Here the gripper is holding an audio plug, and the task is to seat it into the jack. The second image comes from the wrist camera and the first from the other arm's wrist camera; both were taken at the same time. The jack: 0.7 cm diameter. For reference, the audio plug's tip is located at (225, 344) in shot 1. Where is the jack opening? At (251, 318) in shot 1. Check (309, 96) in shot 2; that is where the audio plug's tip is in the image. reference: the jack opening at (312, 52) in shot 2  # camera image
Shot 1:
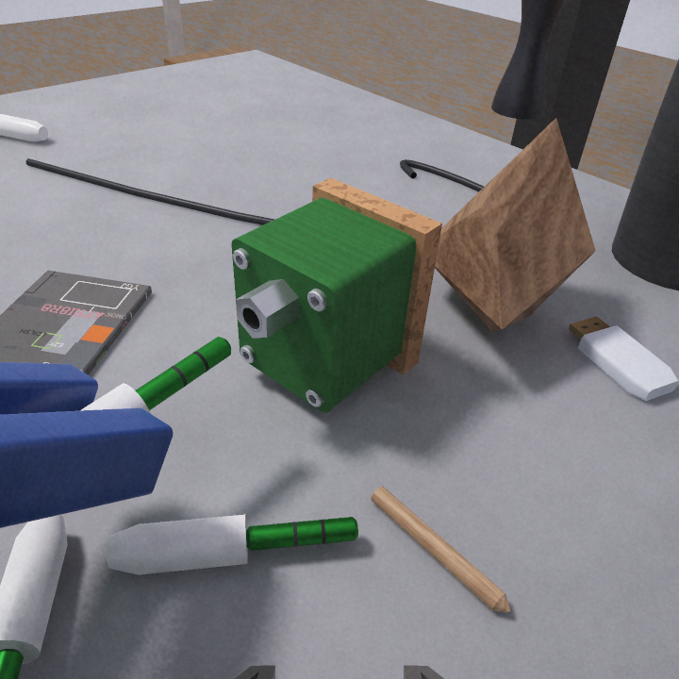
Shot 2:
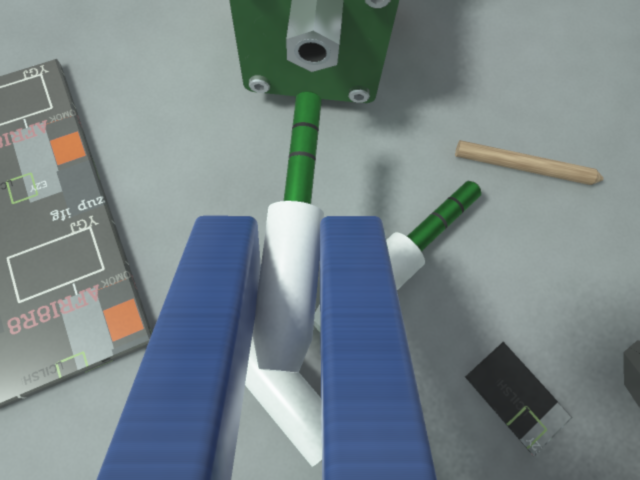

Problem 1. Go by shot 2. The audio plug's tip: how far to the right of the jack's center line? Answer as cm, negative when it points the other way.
0.0
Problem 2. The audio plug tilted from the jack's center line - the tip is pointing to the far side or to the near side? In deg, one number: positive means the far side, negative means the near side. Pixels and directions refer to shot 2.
-3
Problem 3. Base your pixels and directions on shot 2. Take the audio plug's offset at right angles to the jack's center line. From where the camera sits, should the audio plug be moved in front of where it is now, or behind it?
in front
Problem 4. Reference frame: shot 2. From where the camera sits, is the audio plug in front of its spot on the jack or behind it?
behind
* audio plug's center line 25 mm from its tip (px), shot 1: (152, 393)
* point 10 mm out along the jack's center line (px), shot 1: (224, 334)
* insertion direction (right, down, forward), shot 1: [0.65, -0.46, 0.61]
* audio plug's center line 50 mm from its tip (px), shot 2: (286, 299)
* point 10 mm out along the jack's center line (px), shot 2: (308, 86)
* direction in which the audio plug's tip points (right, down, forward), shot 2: [0.09, -0.95, 0.29]
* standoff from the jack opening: 1.0 cm
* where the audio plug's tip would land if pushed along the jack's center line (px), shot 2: (313, 62)
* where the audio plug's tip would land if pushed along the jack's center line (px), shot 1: (252, 328)
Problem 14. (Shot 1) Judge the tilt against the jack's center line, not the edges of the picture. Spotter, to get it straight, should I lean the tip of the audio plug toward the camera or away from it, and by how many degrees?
Away from the camera, 2°
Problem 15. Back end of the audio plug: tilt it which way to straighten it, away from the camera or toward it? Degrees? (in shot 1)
Toward the camera, 2°
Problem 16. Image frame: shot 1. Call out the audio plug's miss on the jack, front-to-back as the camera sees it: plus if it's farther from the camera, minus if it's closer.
+2 mm
